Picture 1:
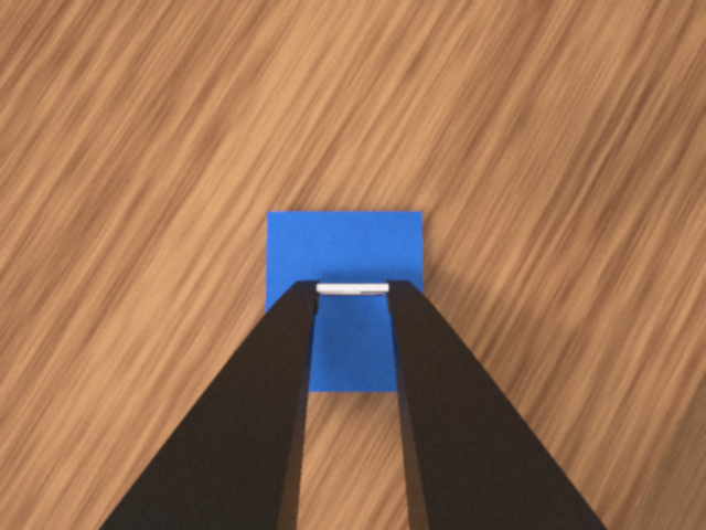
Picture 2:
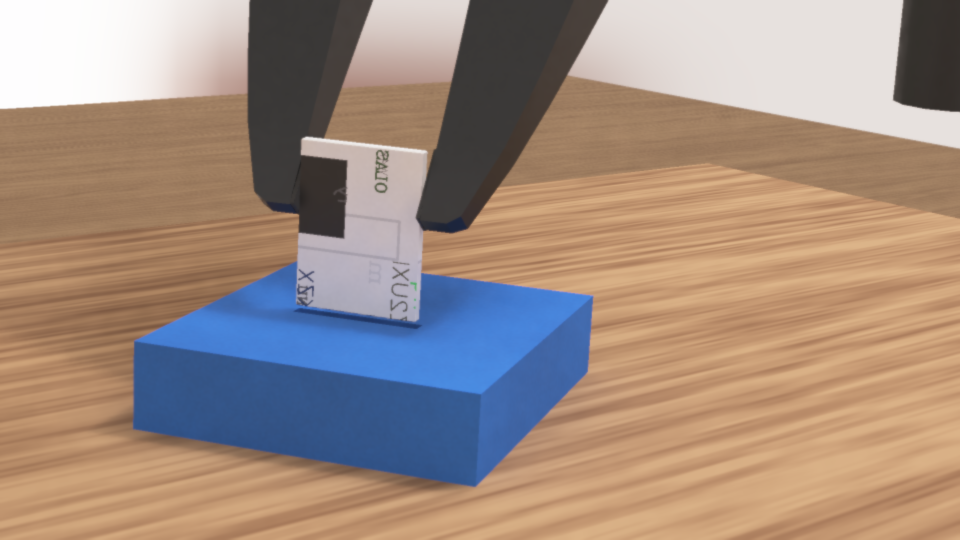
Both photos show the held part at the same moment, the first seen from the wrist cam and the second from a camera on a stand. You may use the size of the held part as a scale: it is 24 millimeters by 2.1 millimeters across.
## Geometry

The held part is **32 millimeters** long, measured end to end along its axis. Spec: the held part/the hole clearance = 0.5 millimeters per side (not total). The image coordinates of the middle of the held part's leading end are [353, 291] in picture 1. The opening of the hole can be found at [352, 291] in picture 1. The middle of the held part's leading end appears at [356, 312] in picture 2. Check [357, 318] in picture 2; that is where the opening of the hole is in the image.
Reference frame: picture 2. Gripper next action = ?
It's lined up and straight, so slide it straight in.
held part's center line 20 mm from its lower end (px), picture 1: [353, 289]
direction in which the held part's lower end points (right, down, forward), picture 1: [0.00, 0.10, 0.99]
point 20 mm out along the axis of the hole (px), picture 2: [361, 214]
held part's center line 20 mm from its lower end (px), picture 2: [361, 208]
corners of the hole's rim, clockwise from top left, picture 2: [292, 311], [299, 307], [422, 325], [416, 329]
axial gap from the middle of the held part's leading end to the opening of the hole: 1.1 mm
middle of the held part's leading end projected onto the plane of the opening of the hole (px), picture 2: [356, 318]
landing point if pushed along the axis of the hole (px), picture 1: [353, 292]
